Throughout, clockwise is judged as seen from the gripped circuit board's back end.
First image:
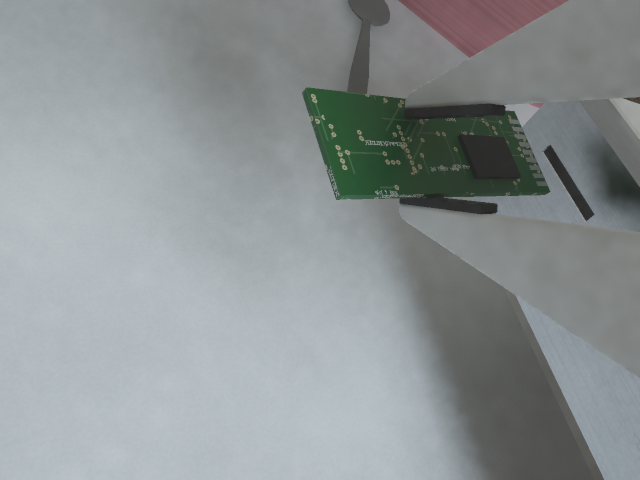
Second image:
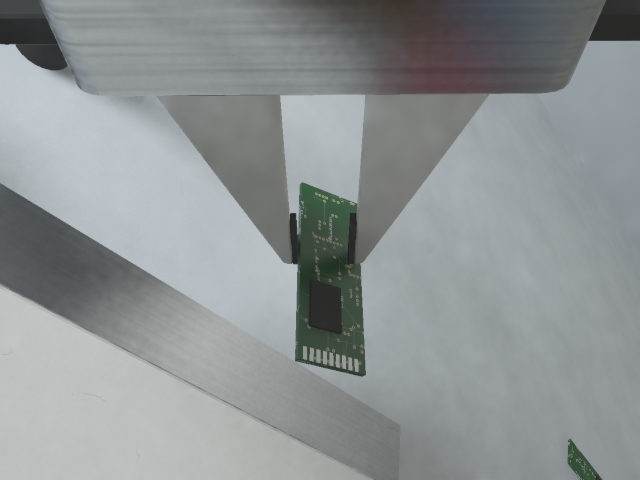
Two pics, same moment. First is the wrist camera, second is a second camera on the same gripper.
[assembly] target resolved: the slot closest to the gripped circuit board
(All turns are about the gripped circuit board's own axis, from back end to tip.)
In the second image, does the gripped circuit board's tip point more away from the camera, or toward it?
Toward
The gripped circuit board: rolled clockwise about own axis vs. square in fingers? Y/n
No
